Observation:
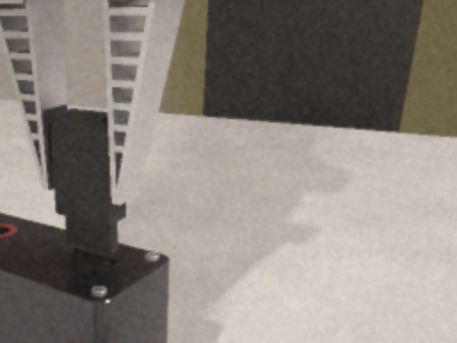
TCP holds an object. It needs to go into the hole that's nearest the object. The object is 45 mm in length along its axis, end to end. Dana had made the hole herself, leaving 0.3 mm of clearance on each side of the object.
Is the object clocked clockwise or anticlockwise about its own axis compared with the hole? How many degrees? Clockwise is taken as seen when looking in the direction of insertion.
0°
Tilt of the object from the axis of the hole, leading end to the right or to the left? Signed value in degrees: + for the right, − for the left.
0
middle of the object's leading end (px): (91, 245)
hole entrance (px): (91, 256)
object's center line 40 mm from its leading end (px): (87, 129)
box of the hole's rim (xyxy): [64, 247, 120, 266]
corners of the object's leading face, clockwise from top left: (65, 241), (73, 237), (119, 249), (111, 254)
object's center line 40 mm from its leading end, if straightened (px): (87, 129)
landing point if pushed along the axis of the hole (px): (91, 256)
